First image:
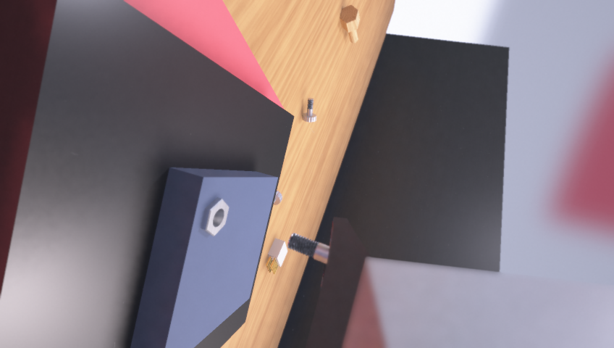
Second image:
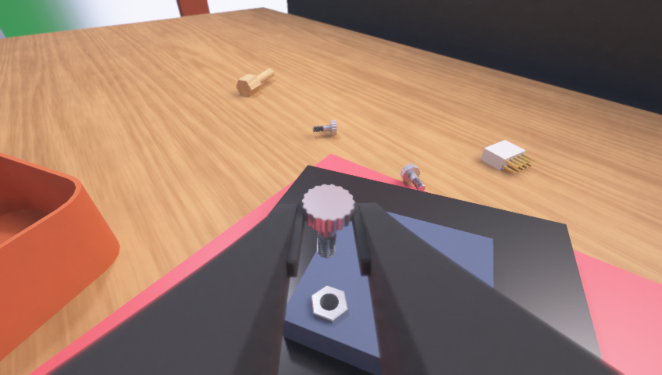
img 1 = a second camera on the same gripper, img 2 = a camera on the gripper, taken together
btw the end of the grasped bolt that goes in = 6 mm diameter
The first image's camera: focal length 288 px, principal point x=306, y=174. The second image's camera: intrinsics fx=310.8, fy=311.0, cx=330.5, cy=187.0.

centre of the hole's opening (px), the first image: x=218, y=217
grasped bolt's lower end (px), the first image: x=290, y=240
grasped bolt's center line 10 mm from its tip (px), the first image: x=316, y=250
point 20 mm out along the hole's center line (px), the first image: x=265, y=233
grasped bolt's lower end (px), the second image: x=326, y=250
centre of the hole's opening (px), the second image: x=329, y=301
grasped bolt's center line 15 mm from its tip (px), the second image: x=327, y=218
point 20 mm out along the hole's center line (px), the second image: x=328, y=269
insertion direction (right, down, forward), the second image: [0.00, 0.78, 0.62]
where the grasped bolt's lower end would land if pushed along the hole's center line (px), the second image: x=327, y=302
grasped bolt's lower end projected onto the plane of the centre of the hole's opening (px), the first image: x=218, y=216
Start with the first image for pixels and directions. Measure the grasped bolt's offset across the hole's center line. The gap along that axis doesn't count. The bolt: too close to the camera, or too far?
Too close
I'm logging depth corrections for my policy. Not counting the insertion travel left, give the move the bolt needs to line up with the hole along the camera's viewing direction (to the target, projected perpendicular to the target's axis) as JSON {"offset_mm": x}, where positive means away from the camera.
{"offset_mm": 1}
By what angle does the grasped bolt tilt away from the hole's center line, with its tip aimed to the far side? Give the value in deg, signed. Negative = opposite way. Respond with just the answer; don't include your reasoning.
0
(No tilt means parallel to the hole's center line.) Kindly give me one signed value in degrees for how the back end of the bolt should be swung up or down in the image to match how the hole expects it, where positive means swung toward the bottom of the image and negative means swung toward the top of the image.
-3°
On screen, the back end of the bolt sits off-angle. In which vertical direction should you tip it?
Up
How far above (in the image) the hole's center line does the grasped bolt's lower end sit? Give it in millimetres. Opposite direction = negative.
0
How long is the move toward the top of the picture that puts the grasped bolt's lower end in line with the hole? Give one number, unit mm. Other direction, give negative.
0
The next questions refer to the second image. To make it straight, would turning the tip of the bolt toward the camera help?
Yes
